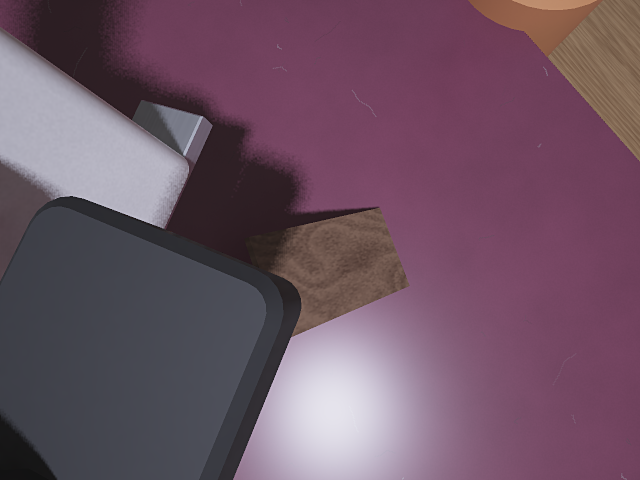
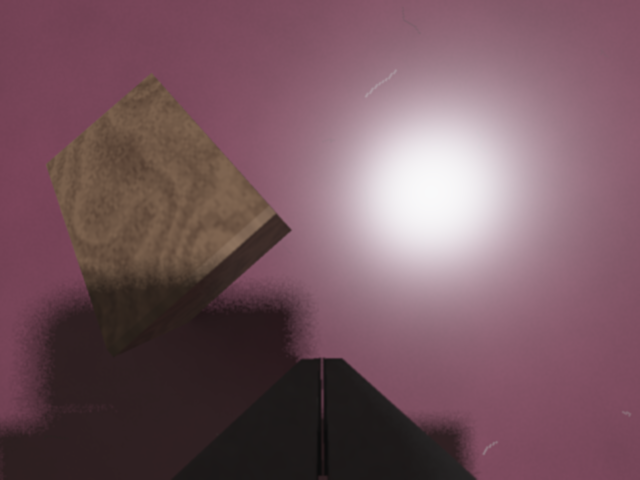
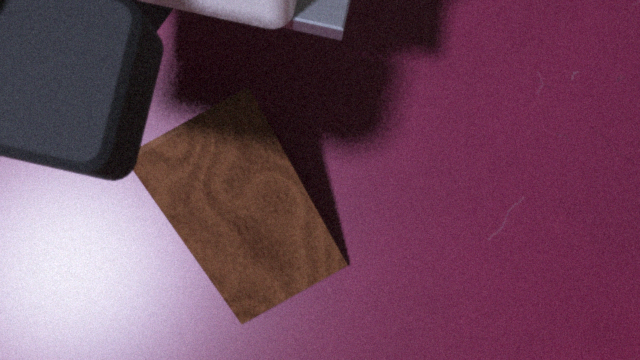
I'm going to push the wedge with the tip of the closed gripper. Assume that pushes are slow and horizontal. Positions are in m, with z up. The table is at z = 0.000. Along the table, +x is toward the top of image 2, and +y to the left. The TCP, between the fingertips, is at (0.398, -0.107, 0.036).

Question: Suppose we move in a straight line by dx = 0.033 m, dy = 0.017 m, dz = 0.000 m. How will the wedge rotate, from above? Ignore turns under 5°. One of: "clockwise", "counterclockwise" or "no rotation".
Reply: counterclockwise

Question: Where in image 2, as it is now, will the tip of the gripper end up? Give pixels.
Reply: (242, 224)

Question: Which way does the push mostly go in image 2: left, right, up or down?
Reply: up

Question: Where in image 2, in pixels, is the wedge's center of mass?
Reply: (173, 215)

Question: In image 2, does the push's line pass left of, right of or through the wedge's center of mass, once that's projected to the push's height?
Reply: Right of it
